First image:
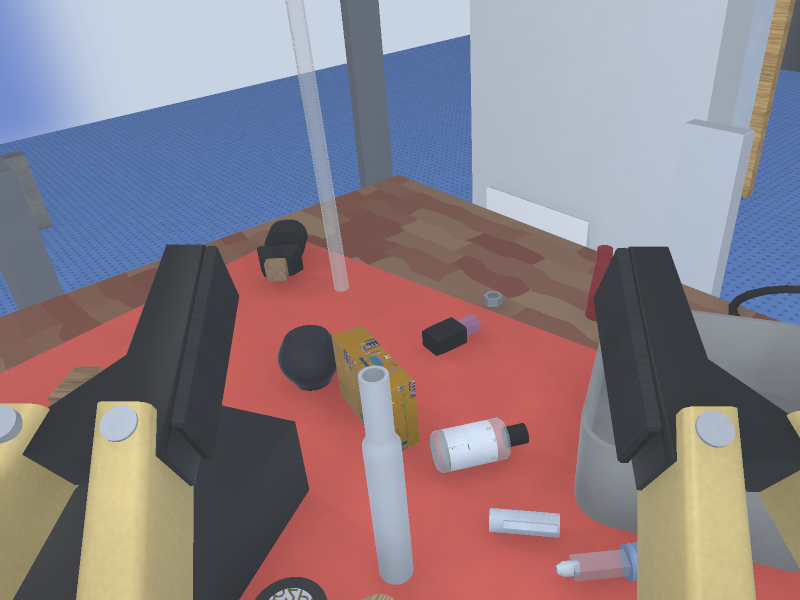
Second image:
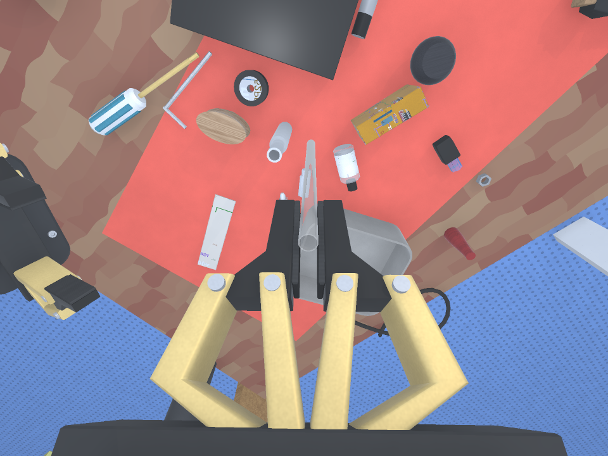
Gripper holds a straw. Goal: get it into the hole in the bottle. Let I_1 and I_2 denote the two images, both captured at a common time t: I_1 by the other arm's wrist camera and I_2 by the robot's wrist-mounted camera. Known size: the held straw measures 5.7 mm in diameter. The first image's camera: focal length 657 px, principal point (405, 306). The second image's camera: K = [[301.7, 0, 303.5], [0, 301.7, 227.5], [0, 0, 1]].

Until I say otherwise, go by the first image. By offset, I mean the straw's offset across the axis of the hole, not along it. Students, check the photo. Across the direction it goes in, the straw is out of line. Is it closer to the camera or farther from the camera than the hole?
Farther

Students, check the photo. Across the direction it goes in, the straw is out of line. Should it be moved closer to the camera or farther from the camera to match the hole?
Closer

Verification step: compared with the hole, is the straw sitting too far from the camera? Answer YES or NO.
YES

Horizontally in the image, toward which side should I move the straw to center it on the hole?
The right.
